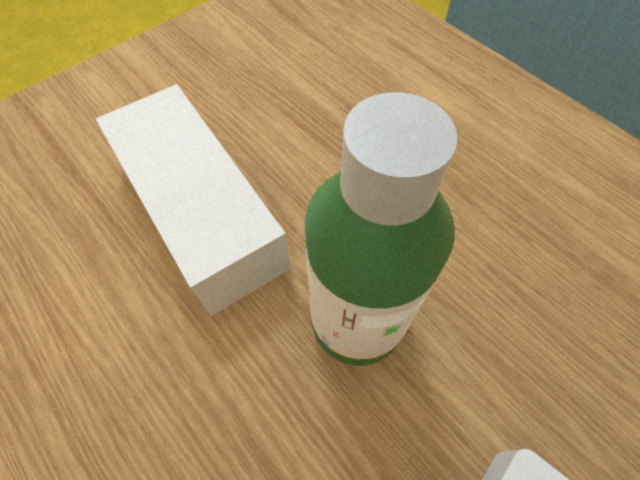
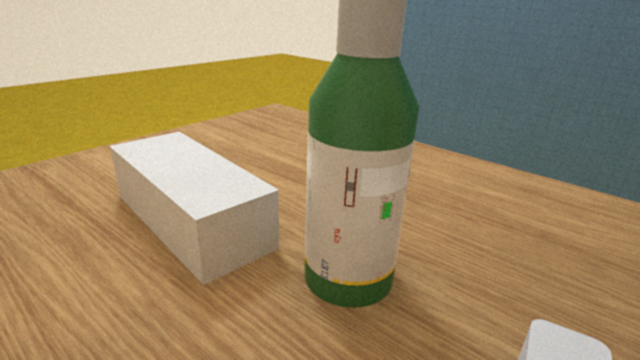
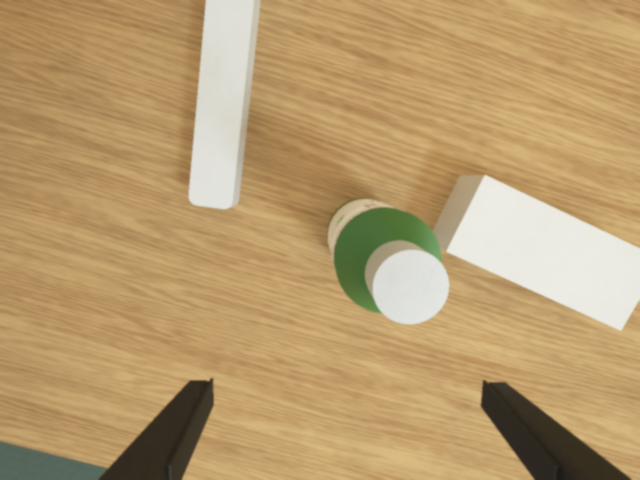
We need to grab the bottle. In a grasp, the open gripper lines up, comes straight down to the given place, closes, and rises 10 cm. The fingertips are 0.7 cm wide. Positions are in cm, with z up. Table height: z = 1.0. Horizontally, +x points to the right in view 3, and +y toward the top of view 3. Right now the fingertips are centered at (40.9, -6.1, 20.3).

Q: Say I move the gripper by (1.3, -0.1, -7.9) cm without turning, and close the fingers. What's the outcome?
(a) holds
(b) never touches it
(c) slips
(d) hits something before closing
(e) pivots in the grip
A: c
